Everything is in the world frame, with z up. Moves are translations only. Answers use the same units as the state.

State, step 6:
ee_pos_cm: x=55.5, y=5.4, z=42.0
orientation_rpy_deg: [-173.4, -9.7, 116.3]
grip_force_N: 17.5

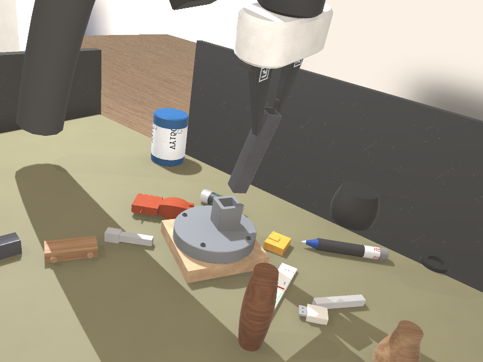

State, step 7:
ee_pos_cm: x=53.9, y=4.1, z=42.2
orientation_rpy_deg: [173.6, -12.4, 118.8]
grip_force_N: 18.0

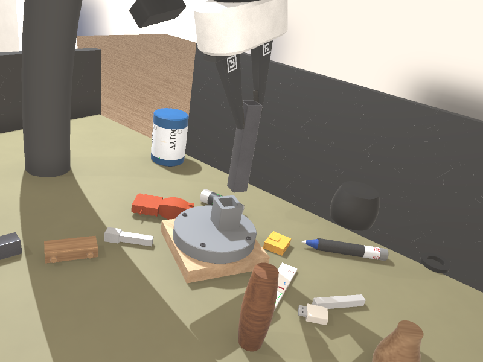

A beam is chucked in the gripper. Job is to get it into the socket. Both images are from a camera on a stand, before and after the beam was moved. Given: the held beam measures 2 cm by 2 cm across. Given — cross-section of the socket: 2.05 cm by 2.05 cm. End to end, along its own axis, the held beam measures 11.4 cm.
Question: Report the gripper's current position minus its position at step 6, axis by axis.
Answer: x=-1.6, y=-1.3, z=0.2
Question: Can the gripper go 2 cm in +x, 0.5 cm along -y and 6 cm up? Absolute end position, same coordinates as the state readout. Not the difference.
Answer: x=55.9, y=3.6, z=48.2
